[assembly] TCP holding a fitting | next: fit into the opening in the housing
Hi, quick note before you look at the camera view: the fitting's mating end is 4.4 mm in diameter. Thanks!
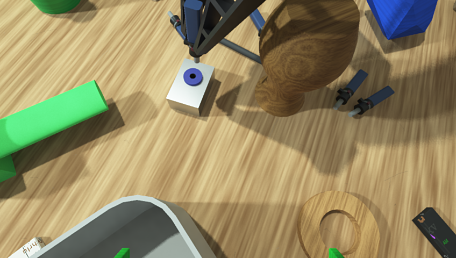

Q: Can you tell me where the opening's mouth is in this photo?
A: (192, 76)

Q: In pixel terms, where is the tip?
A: (196, 61)

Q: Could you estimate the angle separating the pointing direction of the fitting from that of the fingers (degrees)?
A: 20

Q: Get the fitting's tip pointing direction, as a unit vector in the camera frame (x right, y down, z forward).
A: [-0.09, 0.36, 0.93]

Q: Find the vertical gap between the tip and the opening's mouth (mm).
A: 24.8

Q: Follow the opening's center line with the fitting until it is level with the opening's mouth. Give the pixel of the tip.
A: (199, 79)

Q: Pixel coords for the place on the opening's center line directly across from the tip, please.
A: (189, 57)

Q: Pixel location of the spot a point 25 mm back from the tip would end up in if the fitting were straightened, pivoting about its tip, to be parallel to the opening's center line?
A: (193, 37)

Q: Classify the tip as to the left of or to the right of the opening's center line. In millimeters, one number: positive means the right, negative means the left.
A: 5.0

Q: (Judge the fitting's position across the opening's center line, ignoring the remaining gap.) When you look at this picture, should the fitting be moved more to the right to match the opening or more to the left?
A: left

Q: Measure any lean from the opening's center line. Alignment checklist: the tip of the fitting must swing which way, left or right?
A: right

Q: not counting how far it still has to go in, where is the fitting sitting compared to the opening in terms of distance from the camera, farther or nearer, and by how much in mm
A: nearer, 3.7 mm

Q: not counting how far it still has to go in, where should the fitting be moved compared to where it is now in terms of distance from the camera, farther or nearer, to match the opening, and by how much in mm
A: farther, 3.7 mm

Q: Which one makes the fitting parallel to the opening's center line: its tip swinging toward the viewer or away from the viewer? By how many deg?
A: 0°

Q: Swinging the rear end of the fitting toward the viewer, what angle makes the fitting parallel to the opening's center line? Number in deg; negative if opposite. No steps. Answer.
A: 0
